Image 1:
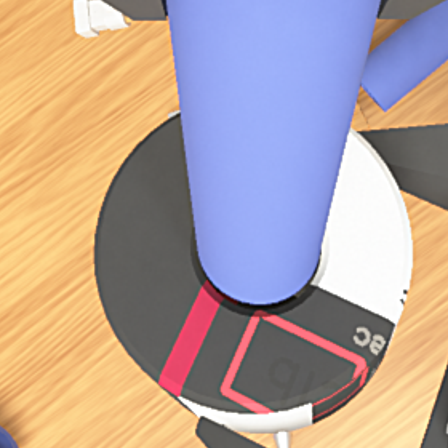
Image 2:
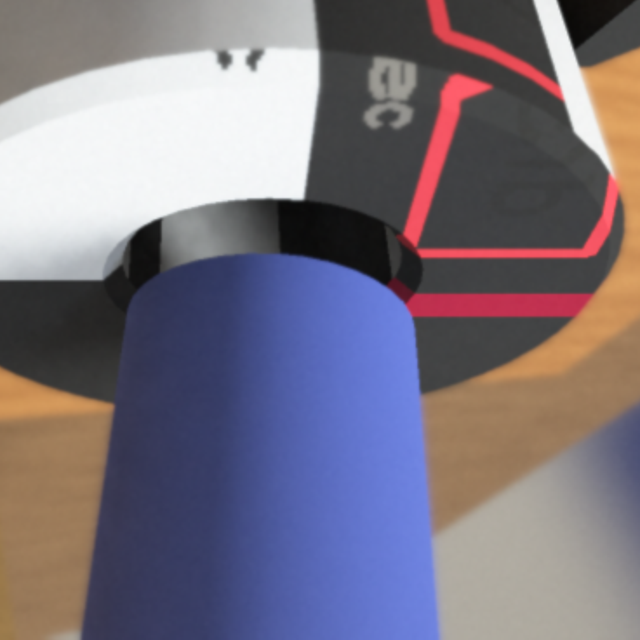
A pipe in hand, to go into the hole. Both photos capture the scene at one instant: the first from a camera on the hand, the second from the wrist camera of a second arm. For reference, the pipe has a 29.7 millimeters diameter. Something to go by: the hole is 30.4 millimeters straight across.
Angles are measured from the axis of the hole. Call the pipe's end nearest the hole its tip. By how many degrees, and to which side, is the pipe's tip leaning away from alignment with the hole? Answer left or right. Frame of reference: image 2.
4 degrees, right

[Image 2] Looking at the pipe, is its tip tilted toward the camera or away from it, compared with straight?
away

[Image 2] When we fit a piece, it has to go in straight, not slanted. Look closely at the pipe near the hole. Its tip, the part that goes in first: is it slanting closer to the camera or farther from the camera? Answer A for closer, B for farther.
B

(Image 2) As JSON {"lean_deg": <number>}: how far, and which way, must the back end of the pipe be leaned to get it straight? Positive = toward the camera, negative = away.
{"lean_deg": -3}
